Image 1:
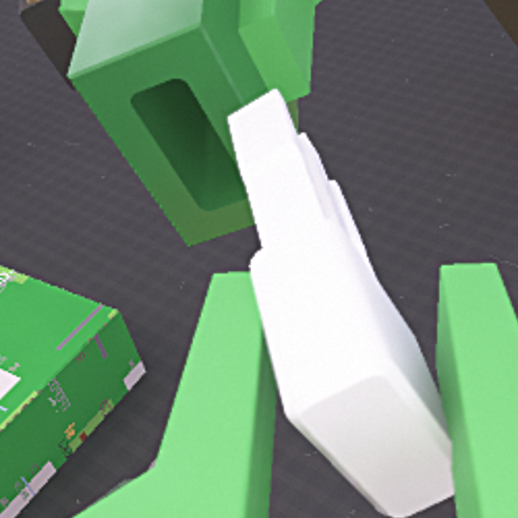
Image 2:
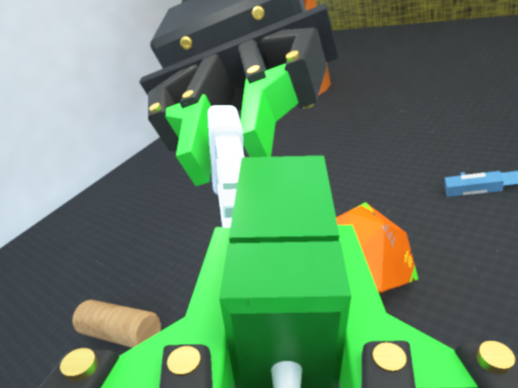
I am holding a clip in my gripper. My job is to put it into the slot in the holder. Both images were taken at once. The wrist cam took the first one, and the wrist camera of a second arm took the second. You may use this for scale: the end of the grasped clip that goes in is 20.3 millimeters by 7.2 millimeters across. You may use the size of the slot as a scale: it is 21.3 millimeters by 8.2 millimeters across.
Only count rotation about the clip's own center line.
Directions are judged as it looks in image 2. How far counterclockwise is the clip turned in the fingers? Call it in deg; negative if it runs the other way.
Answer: -24.1
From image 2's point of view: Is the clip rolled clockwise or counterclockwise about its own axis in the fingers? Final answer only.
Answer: Clockwise
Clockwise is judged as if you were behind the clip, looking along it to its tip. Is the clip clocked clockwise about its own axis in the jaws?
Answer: No
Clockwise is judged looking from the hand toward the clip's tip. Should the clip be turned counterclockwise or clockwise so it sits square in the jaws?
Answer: Clockwise
